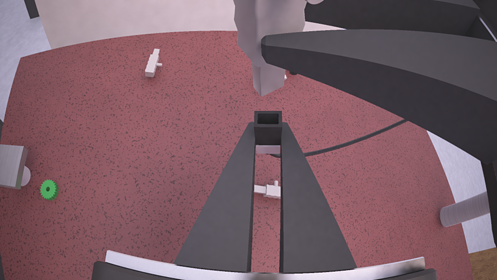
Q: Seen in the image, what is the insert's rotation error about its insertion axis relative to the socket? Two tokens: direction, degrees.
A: anticlockwise 32
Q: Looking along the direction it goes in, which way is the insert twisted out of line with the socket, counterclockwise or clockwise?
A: It's twisted 32° counterclockwise out of line.
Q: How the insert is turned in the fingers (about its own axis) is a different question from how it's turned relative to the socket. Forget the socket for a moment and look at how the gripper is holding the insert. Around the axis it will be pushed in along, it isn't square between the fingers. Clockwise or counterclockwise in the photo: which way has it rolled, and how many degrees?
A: counterclockwise, 32 degrees
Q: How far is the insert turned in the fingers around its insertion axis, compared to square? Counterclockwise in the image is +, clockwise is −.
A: 32°
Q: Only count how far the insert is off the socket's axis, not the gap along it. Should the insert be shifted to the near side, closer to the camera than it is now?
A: No
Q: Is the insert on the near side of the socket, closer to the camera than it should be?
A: Yes
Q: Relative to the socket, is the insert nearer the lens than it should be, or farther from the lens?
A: Nearer
